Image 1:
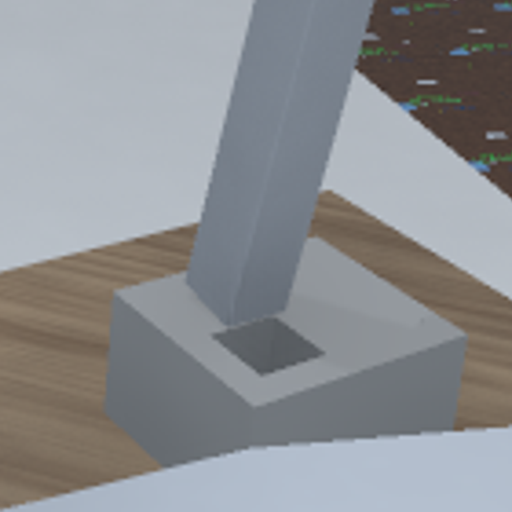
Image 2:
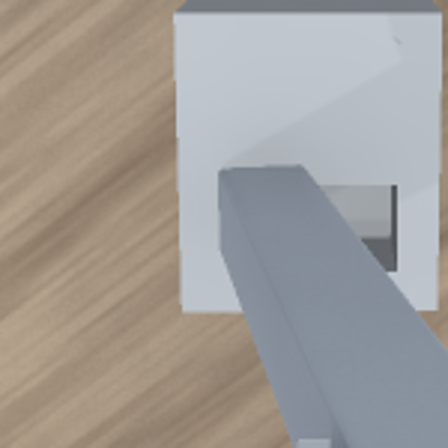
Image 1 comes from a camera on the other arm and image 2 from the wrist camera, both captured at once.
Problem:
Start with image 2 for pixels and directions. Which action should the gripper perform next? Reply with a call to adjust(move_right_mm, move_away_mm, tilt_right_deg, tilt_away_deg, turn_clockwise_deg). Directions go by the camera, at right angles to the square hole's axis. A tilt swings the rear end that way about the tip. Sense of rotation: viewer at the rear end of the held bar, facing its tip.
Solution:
adjust(15.5, 3.4, -11, 1, 0)
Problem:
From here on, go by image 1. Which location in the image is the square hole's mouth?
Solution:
(268, 344)
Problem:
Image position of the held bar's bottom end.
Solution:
(235, 295)
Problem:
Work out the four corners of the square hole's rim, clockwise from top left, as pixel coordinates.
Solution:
(209, 335), (274, 315), (327, 354), (261, 376)
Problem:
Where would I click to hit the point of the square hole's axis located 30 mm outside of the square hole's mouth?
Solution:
(284, 198)
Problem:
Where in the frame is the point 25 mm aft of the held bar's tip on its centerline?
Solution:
(263, 189)
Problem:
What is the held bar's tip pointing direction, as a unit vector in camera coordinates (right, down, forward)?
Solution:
[-0.18, 0.88, 0.44]
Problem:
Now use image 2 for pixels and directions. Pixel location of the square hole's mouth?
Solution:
(352, 228)
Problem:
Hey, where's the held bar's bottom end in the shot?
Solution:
(262, 209)
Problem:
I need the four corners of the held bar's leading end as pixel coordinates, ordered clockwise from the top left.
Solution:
(217, 168), (305, 164), (306, 249), (219, 254)
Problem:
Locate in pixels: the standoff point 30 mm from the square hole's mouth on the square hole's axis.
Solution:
(357, 286)
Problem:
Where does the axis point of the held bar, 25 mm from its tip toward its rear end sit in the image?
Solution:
(286, 251)
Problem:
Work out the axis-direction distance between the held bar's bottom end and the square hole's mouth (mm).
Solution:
1.6
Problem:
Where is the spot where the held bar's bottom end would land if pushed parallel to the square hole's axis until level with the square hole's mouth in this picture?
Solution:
(263, 206)
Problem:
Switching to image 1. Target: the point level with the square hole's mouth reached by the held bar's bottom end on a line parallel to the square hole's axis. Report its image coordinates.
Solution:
(234, 302)
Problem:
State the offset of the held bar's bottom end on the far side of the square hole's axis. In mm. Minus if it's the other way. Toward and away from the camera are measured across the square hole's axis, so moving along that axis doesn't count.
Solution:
+14.1
